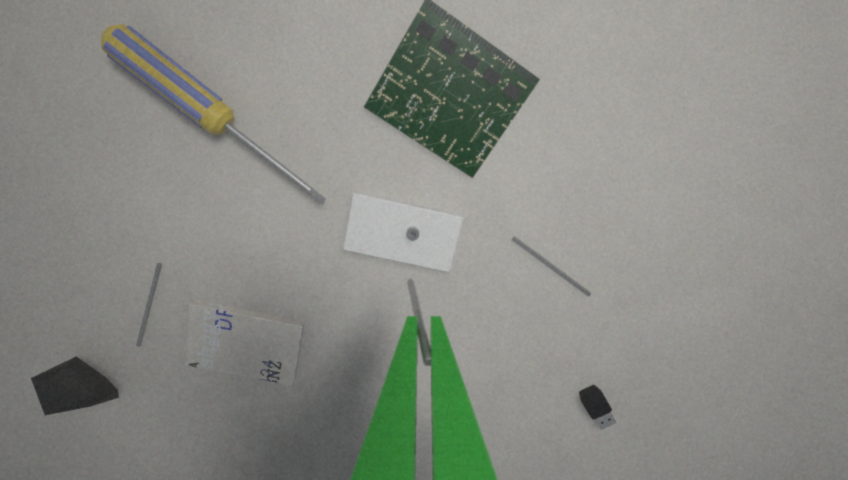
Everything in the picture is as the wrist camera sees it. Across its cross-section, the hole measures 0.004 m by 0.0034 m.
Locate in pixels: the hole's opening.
[412, 234]

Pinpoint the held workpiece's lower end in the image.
[410, 281]

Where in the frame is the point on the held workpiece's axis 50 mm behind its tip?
[423, 340]

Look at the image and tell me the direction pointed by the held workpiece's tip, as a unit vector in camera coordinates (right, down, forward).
[-0.12, -0.31, 0.94]

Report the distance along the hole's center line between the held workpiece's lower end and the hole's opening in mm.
63 mm

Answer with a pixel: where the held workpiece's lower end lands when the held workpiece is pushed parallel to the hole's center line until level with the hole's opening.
[413, 236]

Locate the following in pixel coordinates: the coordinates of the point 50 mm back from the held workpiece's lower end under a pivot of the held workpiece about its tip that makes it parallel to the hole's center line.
[406, 341]

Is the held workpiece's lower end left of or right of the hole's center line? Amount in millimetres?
right, 1 mm

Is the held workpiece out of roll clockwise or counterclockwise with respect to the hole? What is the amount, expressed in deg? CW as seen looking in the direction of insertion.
Hard to tell from this view: probably between 7 degrees counterclockwise and 52 degrees counterclockwise. I'd look again from closer, or from another side.

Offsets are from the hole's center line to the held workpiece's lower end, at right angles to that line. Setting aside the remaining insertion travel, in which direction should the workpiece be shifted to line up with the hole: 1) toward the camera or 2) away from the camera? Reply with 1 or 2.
1

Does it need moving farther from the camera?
No.

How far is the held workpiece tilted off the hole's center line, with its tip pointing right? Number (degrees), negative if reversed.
-7

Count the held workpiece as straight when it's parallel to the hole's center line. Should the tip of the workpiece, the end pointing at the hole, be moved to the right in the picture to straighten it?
Yes
